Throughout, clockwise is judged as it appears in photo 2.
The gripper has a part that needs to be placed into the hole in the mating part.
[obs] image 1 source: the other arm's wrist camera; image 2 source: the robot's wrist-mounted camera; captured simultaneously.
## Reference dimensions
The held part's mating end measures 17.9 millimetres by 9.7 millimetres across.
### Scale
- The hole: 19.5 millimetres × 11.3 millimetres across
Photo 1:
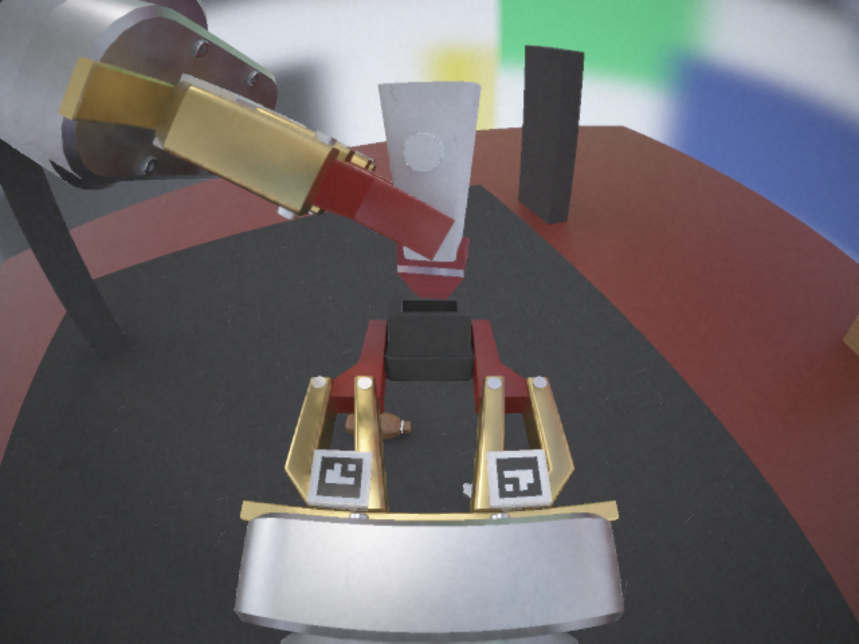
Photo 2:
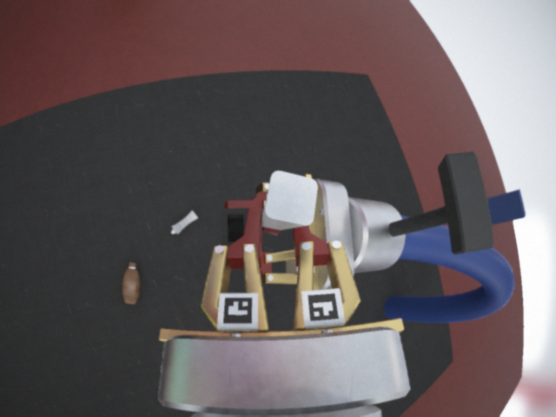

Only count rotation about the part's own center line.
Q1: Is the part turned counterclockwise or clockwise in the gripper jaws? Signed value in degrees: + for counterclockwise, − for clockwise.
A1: -12
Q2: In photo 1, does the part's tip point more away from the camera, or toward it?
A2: away
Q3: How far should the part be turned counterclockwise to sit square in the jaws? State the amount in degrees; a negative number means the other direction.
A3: +12
